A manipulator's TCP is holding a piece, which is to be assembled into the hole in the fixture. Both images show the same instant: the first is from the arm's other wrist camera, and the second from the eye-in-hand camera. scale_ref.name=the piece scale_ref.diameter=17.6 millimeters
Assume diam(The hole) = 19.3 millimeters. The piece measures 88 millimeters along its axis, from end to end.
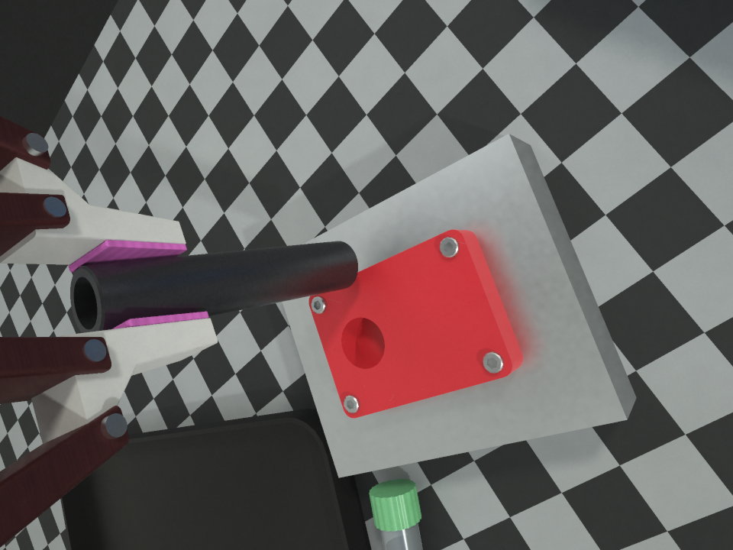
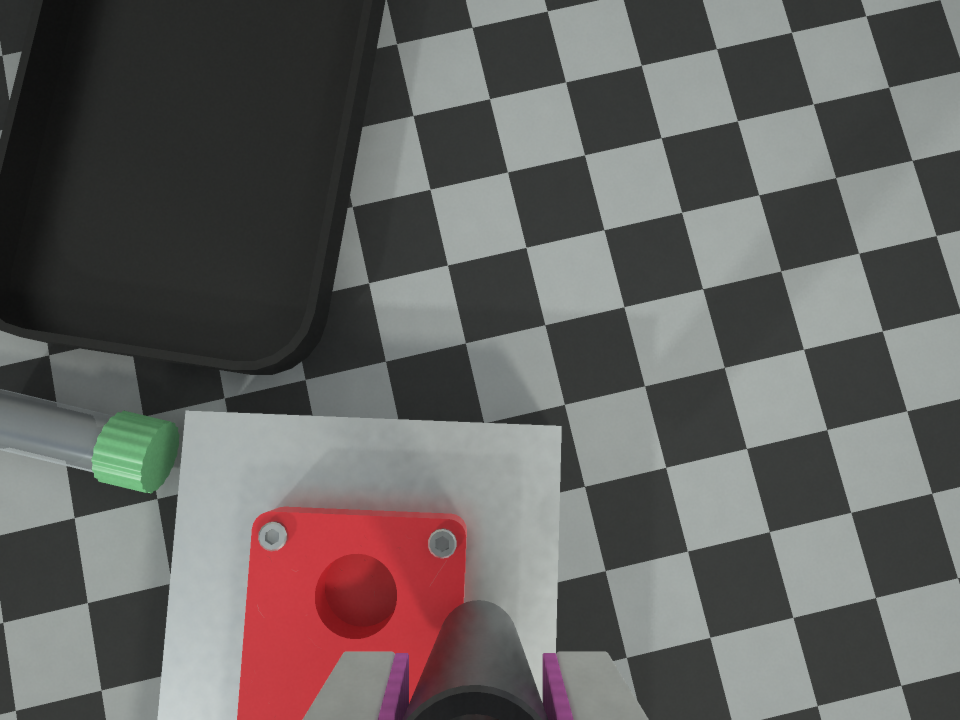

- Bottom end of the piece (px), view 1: [339, 265]
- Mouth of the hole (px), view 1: [362, 343]
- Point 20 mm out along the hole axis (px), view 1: [330, 353]
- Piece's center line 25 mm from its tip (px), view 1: [288, 272]
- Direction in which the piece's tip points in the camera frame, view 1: [0.64, -0.11, 0.76]
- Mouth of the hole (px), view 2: [355, 596]
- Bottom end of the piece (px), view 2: [478, 642]
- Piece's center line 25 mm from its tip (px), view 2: [477, 663]
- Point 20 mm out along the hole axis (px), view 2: [338, 618]
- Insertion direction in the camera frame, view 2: [0.00, 0.12, 0.99]
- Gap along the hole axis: 7.7 mm
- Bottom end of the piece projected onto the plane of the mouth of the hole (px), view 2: [478, 632]
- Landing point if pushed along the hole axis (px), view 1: [351, 264]
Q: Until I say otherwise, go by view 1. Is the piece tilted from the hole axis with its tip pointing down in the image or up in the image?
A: Up
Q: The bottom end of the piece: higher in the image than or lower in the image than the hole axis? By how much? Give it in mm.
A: 29.6 mm higher
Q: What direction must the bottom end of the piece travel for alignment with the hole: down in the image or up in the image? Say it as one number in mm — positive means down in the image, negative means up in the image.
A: 29.6
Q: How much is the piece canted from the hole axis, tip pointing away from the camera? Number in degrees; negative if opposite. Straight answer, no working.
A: -7
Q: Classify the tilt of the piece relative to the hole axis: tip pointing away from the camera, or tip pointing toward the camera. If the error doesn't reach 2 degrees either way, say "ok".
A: Toward
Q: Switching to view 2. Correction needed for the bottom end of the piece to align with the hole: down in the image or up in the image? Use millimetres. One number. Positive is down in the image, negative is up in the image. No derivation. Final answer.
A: -8.1
